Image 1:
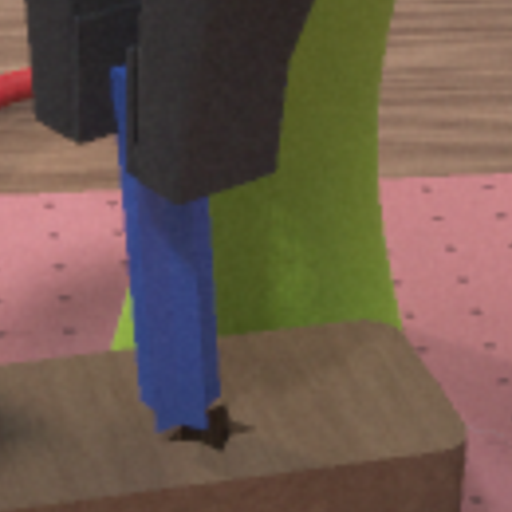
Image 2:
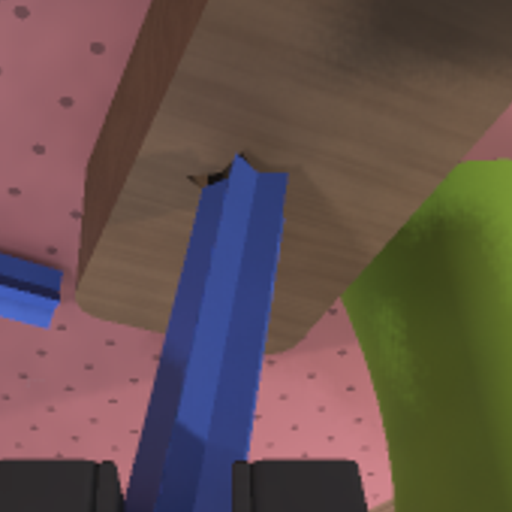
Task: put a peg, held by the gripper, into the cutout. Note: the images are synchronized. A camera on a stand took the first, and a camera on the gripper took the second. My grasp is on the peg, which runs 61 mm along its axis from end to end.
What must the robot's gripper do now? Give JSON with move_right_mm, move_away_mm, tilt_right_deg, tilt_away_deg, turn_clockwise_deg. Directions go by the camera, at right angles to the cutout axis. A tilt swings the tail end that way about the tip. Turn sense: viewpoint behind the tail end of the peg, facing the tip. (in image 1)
{"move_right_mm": 4.1, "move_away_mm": 1.2, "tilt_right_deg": 4, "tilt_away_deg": 13, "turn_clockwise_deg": 22}
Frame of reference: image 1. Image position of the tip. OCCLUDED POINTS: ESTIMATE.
(180, 407)
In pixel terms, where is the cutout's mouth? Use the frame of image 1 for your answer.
(208, 427)
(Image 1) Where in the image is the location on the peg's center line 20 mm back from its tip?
(173, 306)
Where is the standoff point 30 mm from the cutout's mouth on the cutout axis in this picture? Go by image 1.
(211, 245)
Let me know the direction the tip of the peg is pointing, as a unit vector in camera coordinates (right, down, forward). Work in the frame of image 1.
[0.07, 0.67, 0.74]
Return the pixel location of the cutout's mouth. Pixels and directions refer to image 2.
(236, 190)
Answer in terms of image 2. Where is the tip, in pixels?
(248, 192)
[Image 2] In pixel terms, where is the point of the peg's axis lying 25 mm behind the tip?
(222, 325)
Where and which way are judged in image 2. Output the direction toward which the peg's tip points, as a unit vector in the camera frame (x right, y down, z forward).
[0.14, -0.76, 0.63]
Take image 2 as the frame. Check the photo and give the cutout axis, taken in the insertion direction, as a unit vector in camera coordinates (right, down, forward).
[0.00, -0.88, 0.47]
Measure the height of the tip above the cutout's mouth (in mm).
4.0
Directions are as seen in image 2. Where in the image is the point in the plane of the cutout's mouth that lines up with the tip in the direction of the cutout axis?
(248, 169)
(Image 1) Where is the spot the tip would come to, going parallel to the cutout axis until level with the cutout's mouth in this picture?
(180, 431)
